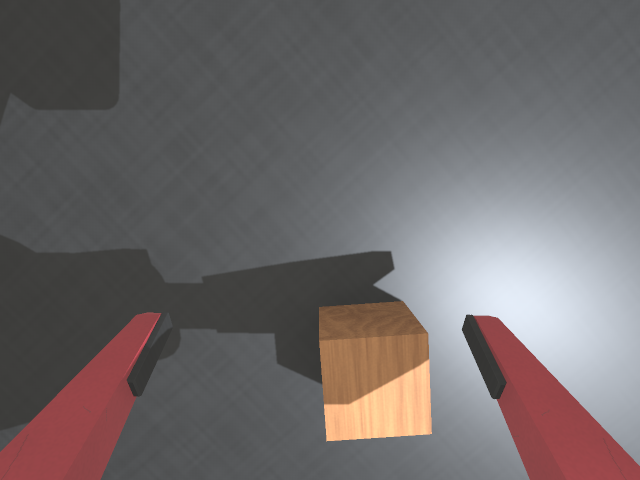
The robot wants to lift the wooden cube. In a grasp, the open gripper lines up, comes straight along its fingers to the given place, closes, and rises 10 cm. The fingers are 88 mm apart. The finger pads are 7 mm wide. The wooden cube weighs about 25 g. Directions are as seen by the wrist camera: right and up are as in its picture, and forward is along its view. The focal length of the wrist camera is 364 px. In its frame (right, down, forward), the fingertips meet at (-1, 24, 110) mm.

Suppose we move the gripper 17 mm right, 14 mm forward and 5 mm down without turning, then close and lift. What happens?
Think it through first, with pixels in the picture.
Open fingertips: (239, 323) and (497, 325)
Their height above the table: 25 mm
Way in: clear.
The fingers overlap it by 12 mm from their tips.
Width at the pads: 34 mm
Once gripped, the pads press on it head-on.
Weight: about 25 g
Center of mass: (369, 363)
The pads can hold that.
Answer: It's held firmly, and lifts cleanly.
